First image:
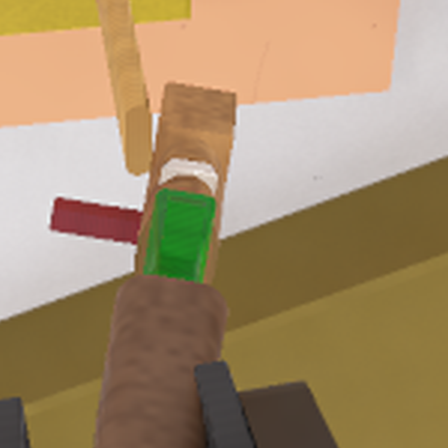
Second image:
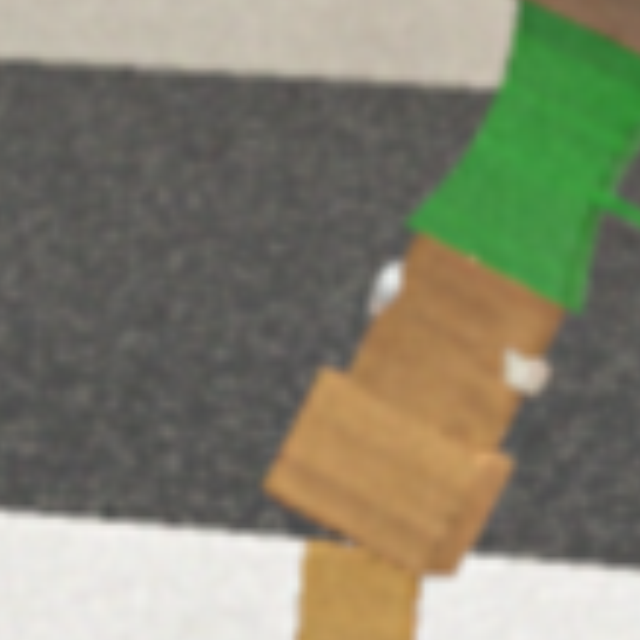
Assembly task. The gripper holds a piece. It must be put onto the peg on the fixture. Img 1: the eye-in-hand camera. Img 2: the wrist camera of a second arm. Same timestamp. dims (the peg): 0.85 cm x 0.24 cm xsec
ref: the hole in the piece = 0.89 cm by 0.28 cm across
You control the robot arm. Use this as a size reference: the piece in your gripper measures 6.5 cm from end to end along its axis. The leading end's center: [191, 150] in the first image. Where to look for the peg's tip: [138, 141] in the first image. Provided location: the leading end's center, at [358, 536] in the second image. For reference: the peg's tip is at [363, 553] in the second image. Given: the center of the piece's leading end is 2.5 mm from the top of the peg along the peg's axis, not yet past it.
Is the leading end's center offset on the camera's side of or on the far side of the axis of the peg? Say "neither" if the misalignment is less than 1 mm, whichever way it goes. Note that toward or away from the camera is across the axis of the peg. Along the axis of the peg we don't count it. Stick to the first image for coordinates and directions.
neither

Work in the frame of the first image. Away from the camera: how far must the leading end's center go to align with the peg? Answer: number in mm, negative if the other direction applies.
+0.2

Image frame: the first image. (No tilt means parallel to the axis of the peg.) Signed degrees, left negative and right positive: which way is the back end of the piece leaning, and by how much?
-9°

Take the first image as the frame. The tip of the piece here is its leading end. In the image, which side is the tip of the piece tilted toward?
Right

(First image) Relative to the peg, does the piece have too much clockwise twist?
Yes.

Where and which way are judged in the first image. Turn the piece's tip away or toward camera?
toward
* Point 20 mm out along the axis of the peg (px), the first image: [170, 311]
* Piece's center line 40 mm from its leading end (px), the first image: [155, 405]
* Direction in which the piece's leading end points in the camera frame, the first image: [0.07, -0.45, 0.89]
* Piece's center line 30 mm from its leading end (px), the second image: [567, 119]
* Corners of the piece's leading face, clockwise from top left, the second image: [259, 490], [299, 493], [454, 581], [420, 582]
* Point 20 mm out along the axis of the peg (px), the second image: [389, 260]
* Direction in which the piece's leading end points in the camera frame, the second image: [-0.45, 0.88, 0.16]
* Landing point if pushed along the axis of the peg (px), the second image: [355, 572]
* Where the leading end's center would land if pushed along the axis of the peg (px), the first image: [186, 130]

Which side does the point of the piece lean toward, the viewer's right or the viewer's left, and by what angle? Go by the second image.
The viewer's left, 21°

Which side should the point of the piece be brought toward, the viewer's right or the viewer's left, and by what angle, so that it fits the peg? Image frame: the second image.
The viewer's right, 21°
